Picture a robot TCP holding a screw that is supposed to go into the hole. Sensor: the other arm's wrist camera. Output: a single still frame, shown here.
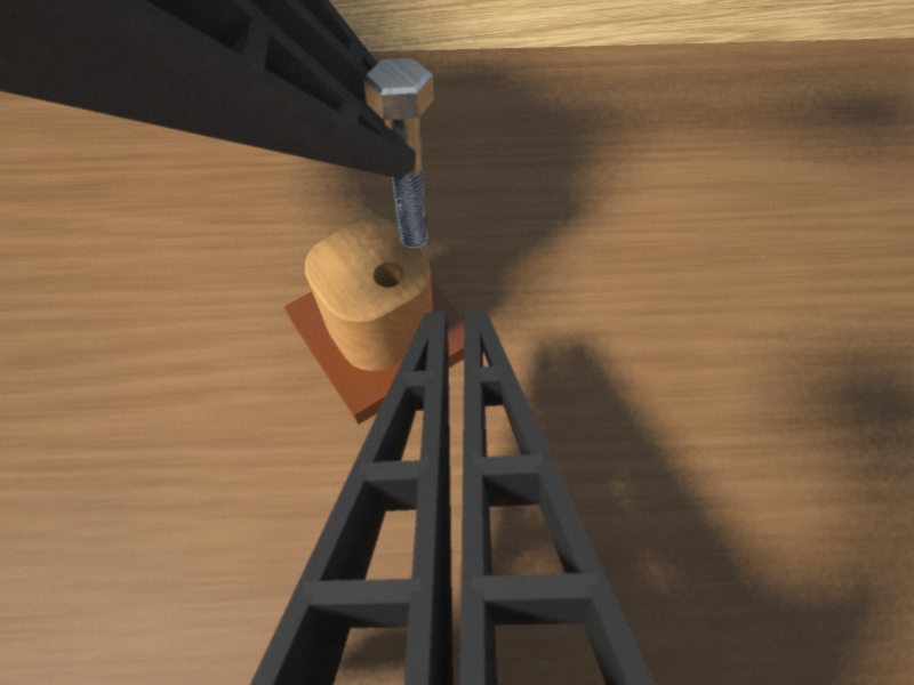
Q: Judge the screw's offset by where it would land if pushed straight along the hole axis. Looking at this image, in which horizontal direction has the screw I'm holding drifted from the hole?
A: To the right.
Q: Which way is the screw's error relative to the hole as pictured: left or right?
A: Right
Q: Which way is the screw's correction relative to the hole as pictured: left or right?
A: Left
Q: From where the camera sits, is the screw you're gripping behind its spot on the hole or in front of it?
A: Behind
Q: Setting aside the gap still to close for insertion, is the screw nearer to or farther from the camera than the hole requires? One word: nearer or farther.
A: farther
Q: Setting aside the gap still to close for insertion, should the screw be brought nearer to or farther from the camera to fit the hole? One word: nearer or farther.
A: nearer
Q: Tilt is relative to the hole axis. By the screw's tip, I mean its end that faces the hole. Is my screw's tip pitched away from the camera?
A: No.
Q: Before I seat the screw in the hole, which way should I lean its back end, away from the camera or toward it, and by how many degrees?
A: Toward the camera, by 6.9 degrees.
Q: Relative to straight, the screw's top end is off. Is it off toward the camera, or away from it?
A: away
